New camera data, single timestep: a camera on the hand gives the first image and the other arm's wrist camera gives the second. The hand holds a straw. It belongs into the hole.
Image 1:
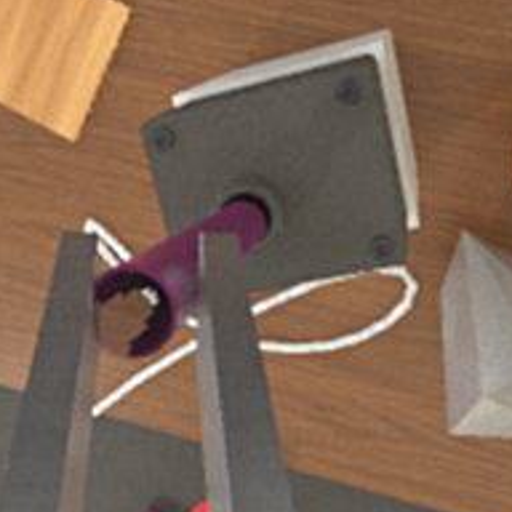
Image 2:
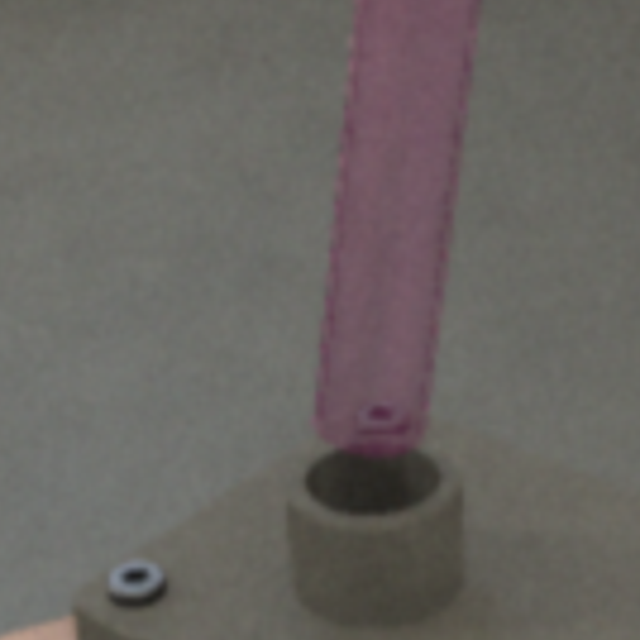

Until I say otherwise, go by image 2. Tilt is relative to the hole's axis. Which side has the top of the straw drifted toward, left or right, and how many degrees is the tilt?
Right, 8.6°

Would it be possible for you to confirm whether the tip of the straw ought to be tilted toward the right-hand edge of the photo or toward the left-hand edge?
It ought to be tilted toward the right-hand edge.

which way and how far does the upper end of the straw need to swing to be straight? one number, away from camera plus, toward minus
-2.0°

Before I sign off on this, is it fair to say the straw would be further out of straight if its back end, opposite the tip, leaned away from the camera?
Yes

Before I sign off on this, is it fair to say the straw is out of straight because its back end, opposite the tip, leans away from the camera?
Yes
